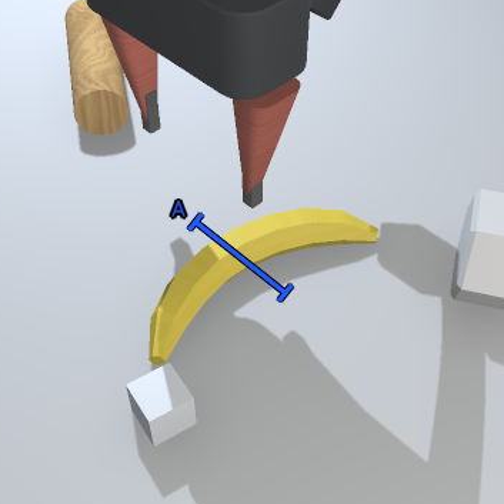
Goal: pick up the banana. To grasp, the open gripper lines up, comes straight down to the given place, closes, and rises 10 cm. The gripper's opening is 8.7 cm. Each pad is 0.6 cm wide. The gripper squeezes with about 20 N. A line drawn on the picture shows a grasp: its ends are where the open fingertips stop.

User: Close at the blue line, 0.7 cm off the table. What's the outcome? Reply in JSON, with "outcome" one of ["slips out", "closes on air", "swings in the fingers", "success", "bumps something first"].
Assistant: {"outcome": "success"}
